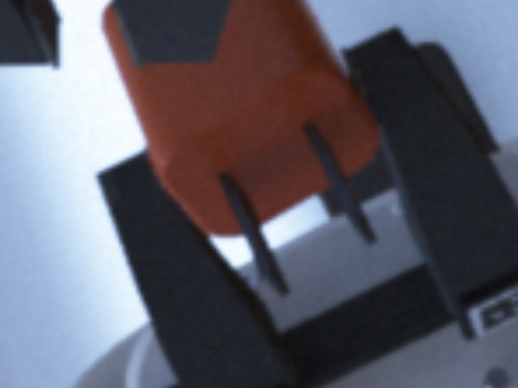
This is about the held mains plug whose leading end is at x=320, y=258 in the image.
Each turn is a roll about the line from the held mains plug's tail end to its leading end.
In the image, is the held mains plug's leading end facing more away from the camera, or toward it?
Toward
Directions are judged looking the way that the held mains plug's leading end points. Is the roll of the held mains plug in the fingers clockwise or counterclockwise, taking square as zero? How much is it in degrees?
7 degrees clockwise
